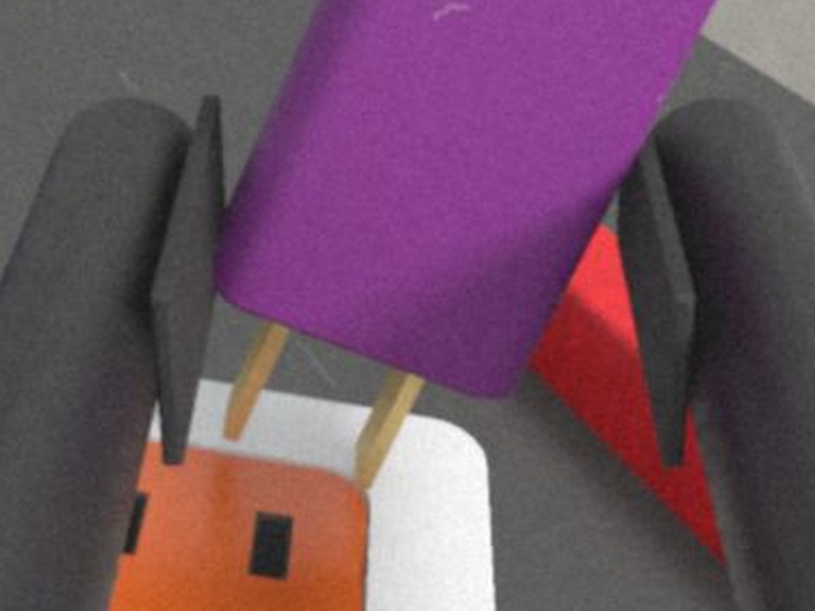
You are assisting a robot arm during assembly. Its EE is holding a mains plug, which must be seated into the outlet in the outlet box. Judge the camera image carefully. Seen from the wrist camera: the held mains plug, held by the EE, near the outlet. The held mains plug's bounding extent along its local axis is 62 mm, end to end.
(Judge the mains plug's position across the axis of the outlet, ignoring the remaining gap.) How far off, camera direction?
12 mm too far from the camera.

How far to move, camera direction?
12 mm toward the camera.

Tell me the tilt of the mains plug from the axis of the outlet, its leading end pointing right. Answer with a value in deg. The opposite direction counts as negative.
-13

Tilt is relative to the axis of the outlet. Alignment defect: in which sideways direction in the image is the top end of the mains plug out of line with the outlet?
Right

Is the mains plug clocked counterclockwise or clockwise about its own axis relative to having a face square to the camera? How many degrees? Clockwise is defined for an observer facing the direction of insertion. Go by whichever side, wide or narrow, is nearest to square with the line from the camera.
Counterclockwise, 12 degrees

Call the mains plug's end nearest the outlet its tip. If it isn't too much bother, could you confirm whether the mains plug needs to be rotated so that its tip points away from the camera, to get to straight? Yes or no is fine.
Yes

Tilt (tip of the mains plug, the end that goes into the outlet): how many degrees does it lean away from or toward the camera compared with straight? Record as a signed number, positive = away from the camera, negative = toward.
-2°

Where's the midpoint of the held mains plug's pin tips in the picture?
x=296, y=445

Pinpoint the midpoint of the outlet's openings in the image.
x=197, y=532

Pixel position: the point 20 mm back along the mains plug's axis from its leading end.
x=382, y=265

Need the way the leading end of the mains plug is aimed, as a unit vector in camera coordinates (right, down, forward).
[-0.39, 0.87, 0.29]

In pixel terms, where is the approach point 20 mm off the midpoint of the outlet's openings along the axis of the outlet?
x=233, y=332

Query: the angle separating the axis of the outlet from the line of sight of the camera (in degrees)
50 degrees

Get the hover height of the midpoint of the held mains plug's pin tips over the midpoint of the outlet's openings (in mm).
2 mm

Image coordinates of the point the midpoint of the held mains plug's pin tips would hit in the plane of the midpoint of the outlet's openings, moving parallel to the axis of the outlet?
x=293, y=460

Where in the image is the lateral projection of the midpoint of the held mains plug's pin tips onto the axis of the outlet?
x=200, y=516
